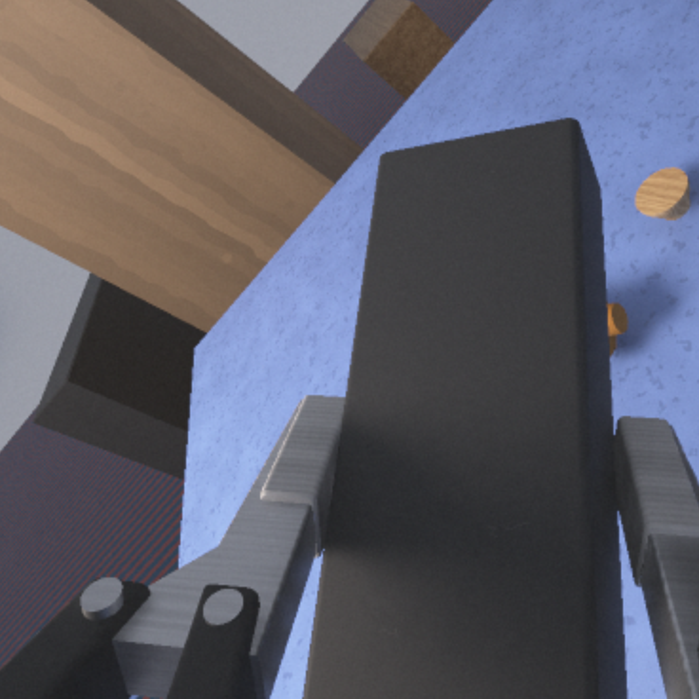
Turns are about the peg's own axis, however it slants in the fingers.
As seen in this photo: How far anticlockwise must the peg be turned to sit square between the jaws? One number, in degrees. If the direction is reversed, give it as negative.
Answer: -19.3
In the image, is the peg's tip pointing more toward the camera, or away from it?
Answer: Away
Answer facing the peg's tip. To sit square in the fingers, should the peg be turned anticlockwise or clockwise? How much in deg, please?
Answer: Anticlockwise, 19.3°
